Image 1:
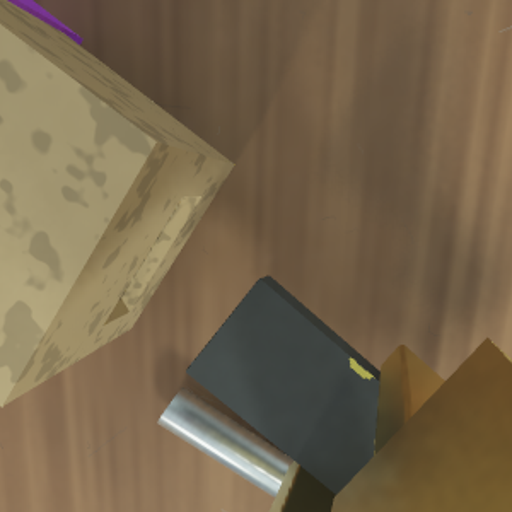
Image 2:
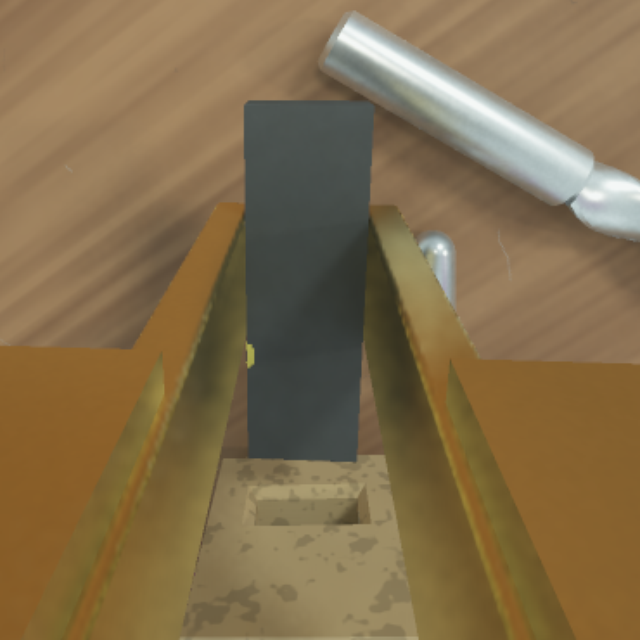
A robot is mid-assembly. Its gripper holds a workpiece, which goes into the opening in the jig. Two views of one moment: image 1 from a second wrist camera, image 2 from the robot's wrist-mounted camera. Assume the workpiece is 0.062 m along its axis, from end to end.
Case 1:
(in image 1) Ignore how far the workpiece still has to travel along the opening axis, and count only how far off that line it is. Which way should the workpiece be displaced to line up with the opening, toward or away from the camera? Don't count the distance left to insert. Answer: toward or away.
away
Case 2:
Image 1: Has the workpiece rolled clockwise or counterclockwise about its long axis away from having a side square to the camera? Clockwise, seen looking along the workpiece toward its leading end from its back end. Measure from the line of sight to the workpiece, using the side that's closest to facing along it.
Counterclockwise
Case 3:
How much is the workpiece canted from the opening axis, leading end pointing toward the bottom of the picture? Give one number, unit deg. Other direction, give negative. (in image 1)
-5
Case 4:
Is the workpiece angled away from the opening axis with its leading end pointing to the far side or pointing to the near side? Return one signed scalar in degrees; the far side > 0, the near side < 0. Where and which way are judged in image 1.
4
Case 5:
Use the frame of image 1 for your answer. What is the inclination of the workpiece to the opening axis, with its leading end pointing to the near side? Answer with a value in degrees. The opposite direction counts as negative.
-4
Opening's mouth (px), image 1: [153, 259]
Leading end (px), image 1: [227, 322]
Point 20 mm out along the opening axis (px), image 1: [257, 332]
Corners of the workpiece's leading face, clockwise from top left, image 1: [259, 277], [268, 274], [198, 361], [184, 371]
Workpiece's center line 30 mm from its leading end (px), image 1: [368, 441]
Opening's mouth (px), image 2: [306, 503]
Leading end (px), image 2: [302, 447]
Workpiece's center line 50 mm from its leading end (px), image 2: [307, 178]
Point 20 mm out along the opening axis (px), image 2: [300, 409]
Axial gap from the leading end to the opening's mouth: 15.3 mm
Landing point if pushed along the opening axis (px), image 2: [306, 521]
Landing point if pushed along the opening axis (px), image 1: [142, 263]
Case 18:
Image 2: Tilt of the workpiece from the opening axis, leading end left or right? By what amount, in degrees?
Left, 4°
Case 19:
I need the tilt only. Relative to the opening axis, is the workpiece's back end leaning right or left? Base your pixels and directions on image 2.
Right
